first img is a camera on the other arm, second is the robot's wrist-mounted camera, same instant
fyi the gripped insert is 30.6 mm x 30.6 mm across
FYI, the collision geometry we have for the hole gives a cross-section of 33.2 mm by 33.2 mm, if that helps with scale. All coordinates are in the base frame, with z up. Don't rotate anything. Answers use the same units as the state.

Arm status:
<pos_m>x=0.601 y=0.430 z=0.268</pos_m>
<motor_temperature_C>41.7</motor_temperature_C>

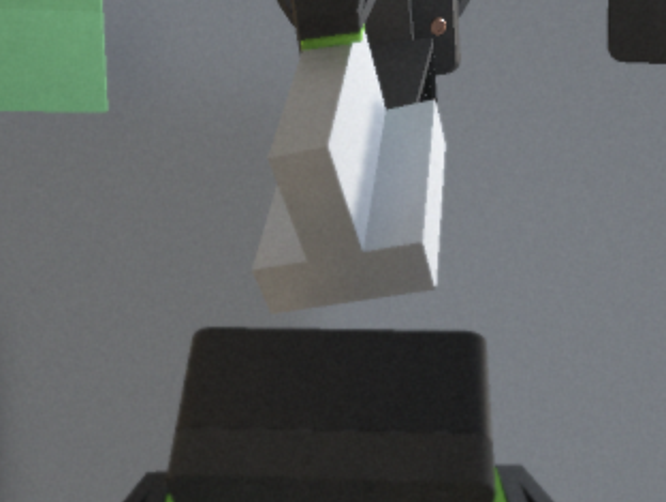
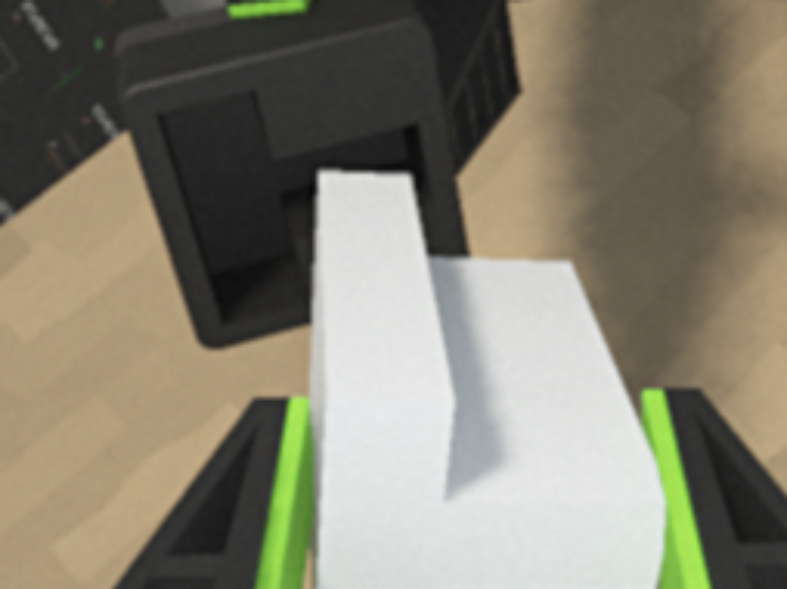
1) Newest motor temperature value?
41.7 C
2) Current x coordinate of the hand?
0.601 m
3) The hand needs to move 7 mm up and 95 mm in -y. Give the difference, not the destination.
x=0.000 y=-0.095 z=0.007
